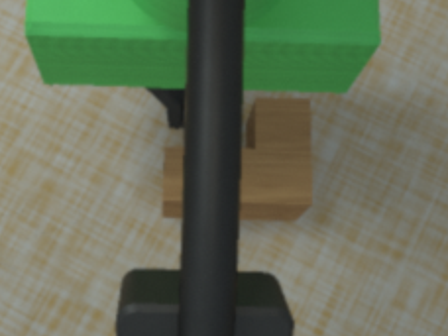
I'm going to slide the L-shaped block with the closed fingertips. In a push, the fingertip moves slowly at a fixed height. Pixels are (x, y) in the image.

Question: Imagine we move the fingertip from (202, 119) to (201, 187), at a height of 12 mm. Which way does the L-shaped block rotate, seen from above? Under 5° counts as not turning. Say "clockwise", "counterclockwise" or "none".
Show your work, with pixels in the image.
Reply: In the image, it goes mostly down.
The center of mass is at (245, 172).
The push's line passes left of the center of mass.
Pushing down, left of the center of mass, turns it counterclockwise.
Answer: counterclockwise
